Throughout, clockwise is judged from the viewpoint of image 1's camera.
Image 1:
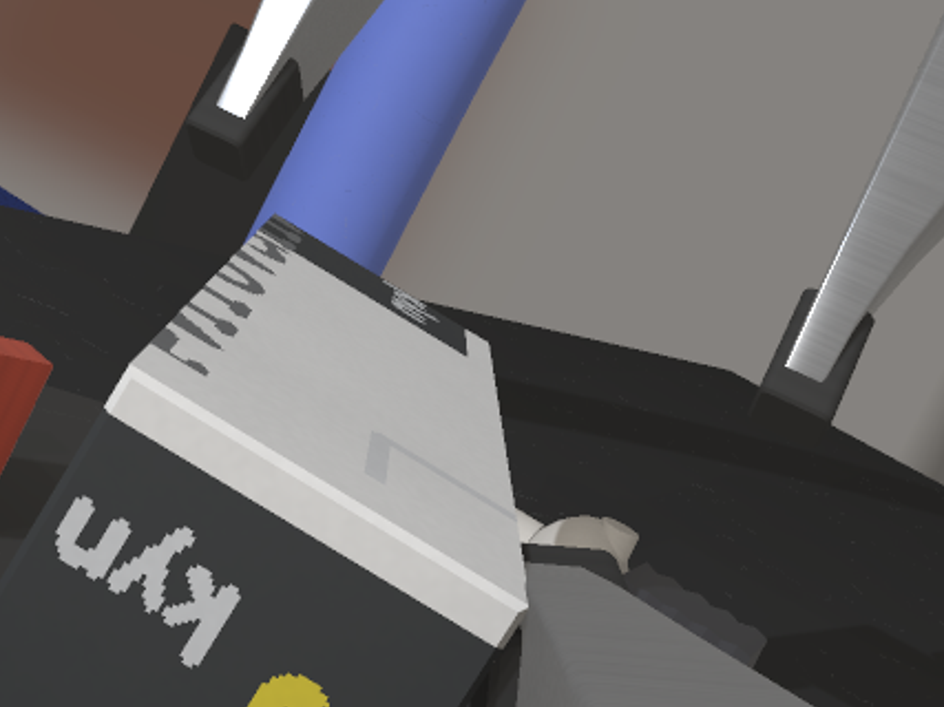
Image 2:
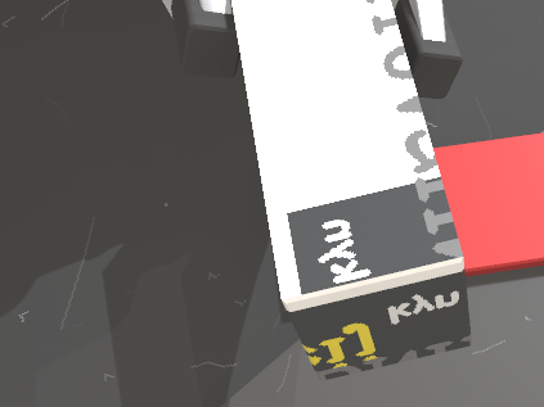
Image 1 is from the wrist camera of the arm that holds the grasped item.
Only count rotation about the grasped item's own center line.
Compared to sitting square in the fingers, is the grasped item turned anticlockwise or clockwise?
Clockwise

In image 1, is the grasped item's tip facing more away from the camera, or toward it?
Away
